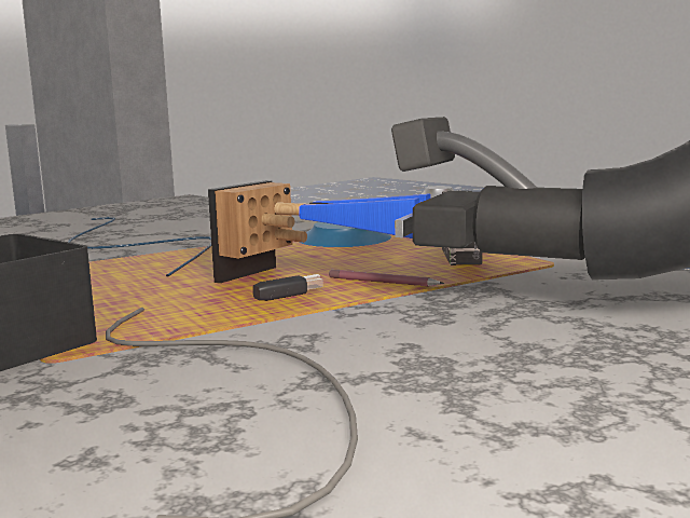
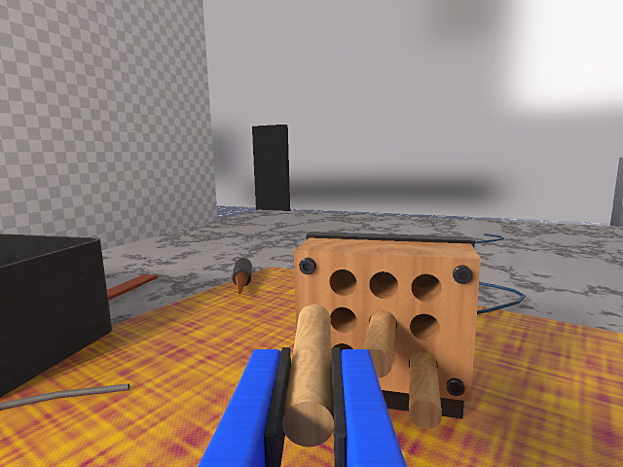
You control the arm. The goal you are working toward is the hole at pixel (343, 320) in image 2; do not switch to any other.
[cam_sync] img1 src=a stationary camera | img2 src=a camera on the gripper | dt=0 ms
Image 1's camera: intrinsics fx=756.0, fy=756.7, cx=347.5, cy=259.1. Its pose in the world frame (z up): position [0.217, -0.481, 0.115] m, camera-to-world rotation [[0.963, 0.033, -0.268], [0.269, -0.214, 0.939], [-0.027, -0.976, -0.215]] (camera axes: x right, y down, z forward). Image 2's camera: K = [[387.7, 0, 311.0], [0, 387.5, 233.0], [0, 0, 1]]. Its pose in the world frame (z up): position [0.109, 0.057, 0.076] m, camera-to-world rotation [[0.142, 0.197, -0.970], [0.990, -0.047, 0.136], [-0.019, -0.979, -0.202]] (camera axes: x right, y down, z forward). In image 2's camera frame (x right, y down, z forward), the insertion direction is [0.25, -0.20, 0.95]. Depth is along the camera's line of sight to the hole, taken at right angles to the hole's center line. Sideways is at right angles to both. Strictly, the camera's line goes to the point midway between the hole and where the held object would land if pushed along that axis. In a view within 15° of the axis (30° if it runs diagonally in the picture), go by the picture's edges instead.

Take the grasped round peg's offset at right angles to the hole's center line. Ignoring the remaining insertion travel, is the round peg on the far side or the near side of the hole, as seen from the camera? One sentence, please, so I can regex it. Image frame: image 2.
It is on the near side.
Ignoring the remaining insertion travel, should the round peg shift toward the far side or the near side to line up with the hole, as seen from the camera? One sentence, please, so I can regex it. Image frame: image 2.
It should shift toward the far side.
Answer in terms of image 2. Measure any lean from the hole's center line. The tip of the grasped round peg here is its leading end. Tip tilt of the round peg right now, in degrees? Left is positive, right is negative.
+11.5°
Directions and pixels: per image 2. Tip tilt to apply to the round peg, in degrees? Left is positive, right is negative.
-11.5°
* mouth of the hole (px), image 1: (253, 221)
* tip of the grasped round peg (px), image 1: (277, 208)
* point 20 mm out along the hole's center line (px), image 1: (270, 223)
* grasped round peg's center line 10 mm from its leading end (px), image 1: (288, 208)
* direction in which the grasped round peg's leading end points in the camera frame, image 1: [-0.90, -0.07, 0.43]
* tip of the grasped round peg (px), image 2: (314, 319)
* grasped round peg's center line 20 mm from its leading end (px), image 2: (312, 353)
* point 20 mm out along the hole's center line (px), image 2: (332, 345)
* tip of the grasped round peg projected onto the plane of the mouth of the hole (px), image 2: (334, 284)
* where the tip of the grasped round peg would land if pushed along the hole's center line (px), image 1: (249, 205)
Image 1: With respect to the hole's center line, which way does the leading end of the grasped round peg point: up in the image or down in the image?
down
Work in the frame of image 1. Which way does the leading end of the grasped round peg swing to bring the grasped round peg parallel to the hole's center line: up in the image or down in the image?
up
